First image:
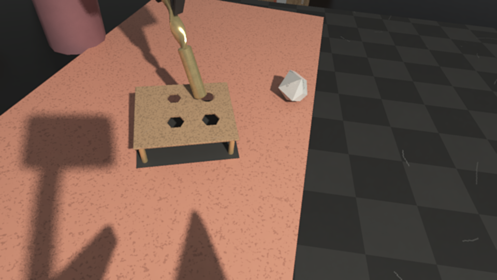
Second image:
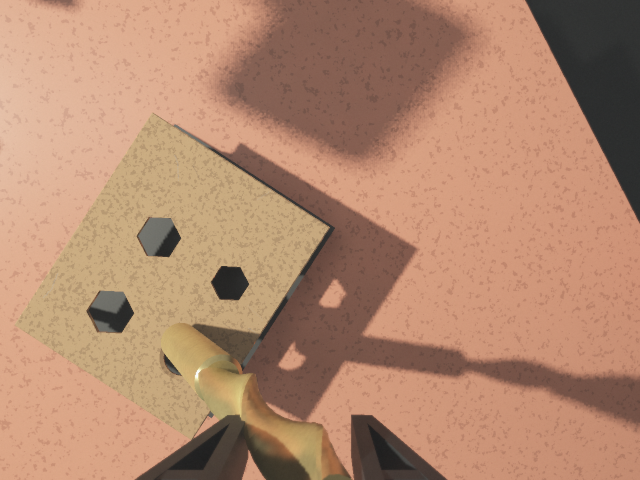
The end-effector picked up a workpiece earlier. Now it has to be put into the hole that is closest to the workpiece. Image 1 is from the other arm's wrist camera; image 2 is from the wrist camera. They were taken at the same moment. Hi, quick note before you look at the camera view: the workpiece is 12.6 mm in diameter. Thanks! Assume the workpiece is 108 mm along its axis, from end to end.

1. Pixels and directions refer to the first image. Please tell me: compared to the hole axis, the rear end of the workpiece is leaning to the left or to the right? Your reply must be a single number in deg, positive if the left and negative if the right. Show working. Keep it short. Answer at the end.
Leading end at (201, 96)
50 mm back along its center line: (183, 45)
If it were straight, that would be at (200, 53)
The difference has a component of 17.4 px to the left
At about 1.18 px/mm, that's 17.4 / 1.18 = 14.7 mm
Its rear end leans asin(14.7 / 50) = 17° that way, so its leading end points to the right
So: 17

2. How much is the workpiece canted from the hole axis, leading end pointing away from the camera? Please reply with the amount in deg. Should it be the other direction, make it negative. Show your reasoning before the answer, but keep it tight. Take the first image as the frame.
If it were straight, the workpiece would be seen about 46° from end-on
It's seen about 71° from end-on
Its rear end leans 71 - 46 = 25° further from the camera, so its leading end points nearer to the camera
So: -25

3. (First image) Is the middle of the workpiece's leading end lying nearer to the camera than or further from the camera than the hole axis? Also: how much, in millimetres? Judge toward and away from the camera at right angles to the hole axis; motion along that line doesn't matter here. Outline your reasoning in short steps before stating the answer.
The first image: leading end at (201, 96), hole at (207, 96)
The second image: leading end at (179, 340), hole at (181, 358)
Let g be the gap along the axis, d the offset away from the first image's camera, and s the offset to the right in the first image
s ≈ -5.7 mm
In the first image it looks -0.5 mm out along the axis: 0.71 g + 0.7 d + 0.01 s = -0.5
In the second image it looks -5.2 mm across the axis (down is positive): 0.98 d + 0.19 s = -5.2
Solving: g = 3.5 mm, d = -4.2 mm
So: Nearer, 4.2 mm

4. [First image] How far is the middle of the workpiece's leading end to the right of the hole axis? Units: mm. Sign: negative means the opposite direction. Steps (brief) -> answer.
Leading end at (201, 96), hole at (207, 96)
Gap along the axis ≈ 3.5 mm
Pushed straight in, it lands at (201, 99)
Its miss has a component of 5.9 px to the left
Scale that way ≈ 1.03 px/mm
Offset = 5.9 / 1.03 = 5.7 mm
So: -5.7
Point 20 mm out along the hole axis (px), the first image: (207, 80)
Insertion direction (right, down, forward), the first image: [-0.10, 0.61, 0.78]
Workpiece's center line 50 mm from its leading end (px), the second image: (222, 382)
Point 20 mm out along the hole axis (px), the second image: (161, 375)
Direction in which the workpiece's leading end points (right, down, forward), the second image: [-0.49, -0.01, 0.87]
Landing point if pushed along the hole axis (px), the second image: (182, 338)
